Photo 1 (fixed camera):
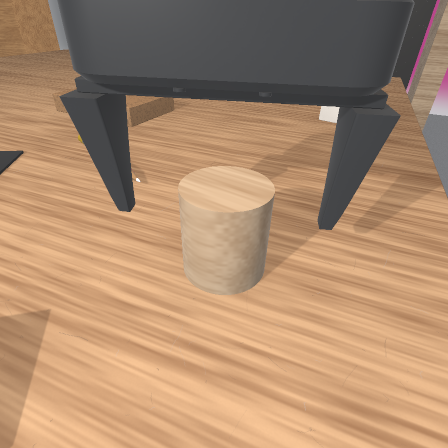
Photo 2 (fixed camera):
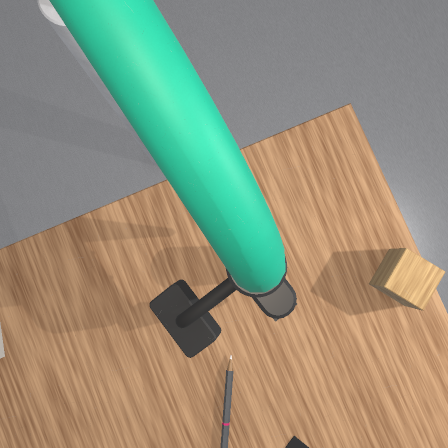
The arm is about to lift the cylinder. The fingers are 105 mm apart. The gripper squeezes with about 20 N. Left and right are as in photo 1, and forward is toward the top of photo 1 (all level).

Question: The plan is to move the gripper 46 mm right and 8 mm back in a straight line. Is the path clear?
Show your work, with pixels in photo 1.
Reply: Path of the gripper's tip: (223, 216) to (307, 225)
Height above the table: 37 mm to 37 mm
After 30 mm, a finger hits the cylinder at (180, 189).
Answer: No.
